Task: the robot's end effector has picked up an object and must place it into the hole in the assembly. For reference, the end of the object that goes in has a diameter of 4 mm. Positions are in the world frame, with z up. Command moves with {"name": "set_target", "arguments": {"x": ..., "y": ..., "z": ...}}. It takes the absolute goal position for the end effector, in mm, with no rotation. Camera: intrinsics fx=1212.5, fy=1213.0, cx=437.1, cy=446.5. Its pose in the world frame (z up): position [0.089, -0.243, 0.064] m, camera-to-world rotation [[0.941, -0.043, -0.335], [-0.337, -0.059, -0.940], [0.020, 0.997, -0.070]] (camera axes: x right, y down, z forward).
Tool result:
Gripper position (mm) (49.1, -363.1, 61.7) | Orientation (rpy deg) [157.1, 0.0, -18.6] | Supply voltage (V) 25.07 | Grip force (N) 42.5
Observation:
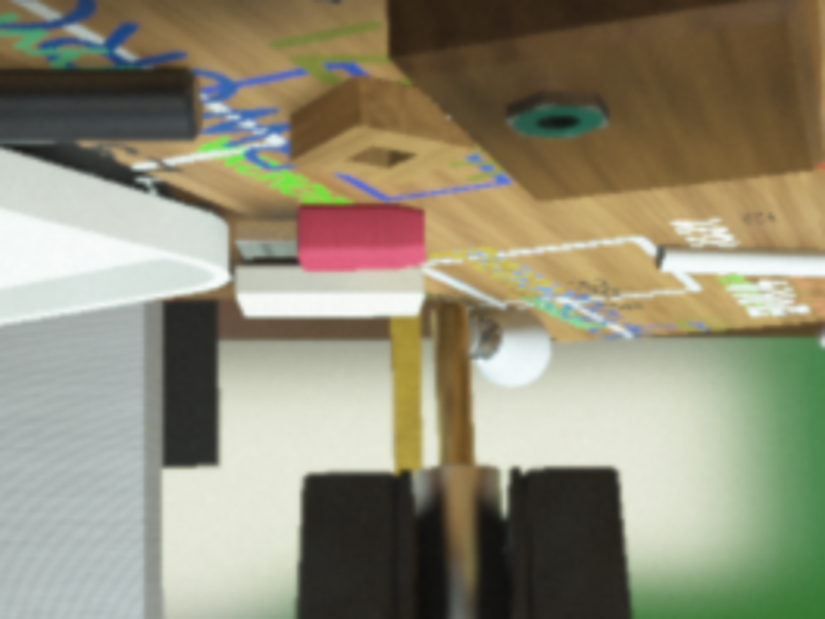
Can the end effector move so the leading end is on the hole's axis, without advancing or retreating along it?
{"name": "set_target", "arguments": {"x": 62.7, "y": -358.4, "z": 61.7}}
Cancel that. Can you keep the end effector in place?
{"name": "set_target", "arguments": {"x": 49.1, "y": -363.1, "z": 61.7}}
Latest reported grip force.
42.5 N
